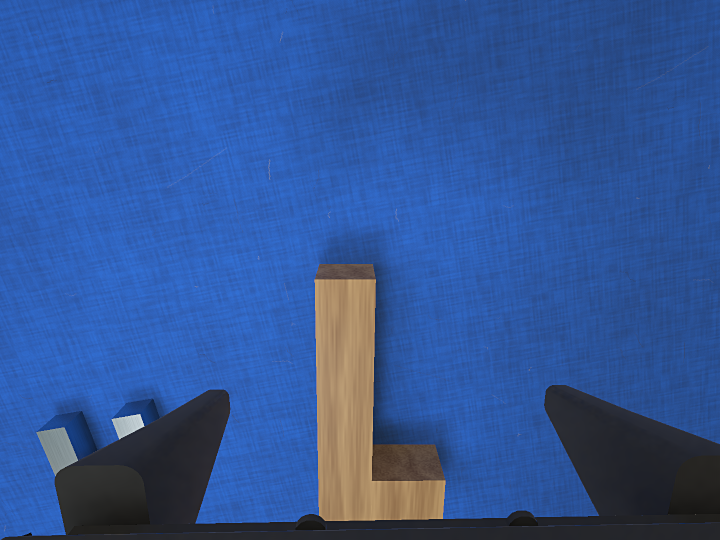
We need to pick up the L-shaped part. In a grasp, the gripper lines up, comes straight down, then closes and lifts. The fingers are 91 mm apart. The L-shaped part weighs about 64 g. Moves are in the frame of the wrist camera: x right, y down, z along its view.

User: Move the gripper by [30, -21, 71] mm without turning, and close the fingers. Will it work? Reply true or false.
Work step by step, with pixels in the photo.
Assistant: Open fingertips: [344, 307] and [543, 305]
Their height above the table: 14 mm
Way in: a finger hits the L-shaped part at [344, 321].
Answer: false

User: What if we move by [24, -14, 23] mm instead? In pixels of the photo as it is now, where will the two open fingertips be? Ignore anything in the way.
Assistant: [320, 340] and [584, 337]

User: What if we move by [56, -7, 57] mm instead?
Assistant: [403, 342] and [617, 340]
